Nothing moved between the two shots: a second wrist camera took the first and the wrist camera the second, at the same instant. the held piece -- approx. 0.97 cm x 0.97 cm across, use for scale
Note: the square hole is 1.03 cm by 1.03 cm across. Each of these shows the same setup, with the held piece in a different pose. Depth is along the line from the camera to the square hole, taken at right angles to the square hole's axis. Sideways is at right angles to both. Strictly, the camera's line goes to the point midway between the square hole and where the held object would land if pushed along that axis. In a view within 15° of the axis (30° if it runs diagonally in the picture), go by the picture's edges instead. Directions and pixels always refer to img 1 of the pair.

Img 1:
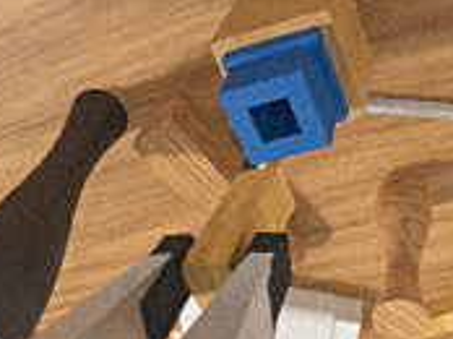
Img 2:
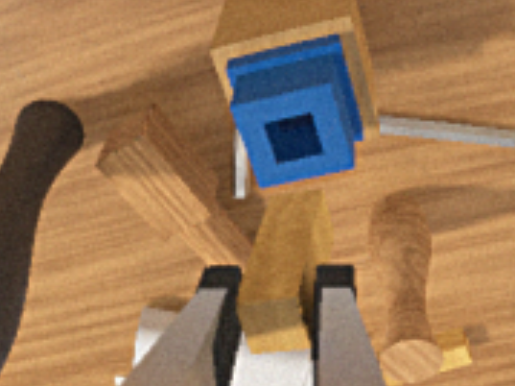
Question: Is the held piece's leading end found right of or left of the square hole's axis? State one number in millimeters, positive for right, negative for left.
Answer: 3
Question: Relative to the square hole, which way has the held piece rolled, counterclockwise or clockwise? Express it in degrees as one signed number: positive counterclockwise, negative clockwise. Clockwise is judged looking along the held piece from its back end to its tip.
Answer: -2
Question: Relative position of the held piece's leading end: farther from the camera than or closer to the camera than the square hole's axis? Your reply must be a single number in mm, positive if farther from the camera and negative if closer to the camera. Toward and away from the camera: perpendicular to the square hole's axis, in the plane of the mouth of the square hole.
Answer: 0
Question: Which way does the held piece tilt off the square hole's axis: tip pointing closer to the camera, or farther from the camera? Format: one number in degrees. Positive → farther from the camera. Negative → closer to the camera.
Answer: 4
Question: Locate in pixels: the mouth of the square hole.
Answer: (274, 121)

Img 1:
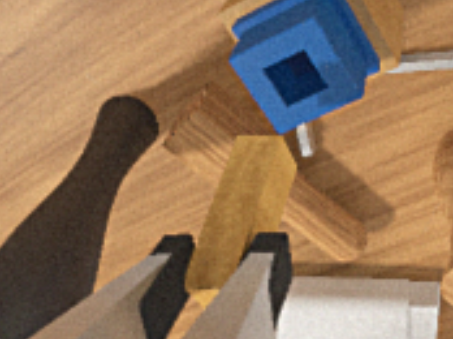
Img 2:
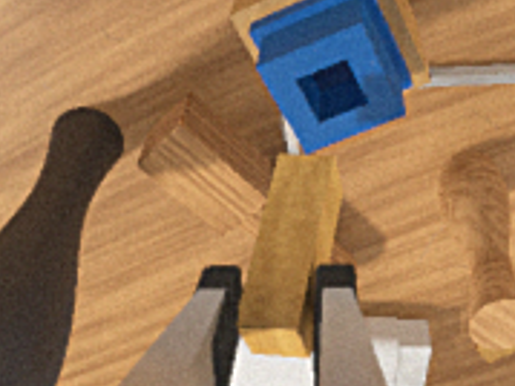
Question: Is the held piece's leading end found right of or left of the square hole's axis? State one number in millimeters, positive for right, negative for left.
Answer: -1
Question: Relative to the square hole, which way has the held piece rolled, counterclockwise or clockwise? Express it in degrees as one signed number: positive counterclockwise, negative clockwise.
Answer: -17
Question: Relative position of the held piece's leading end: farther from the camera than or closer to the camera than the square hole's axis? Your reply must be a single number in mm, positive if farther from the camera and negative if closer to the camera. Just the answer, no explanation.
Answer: 7
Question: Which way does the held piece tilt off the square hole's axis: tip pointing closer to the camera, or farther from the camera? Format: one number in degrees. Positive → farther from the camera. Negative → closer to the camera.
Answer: -21
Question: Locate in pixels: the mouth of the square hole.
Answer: (295, 79)
